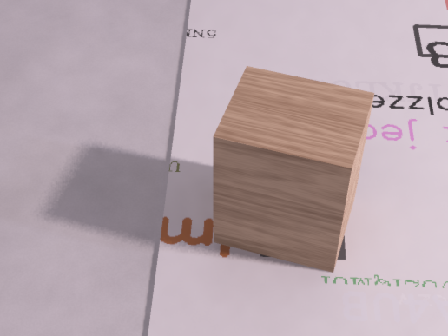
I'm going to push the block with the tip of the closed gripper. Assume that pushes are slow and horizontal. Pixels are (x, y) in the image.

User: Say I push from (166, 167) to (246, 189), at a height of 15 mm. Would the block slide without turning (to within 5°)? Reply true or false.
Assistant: true
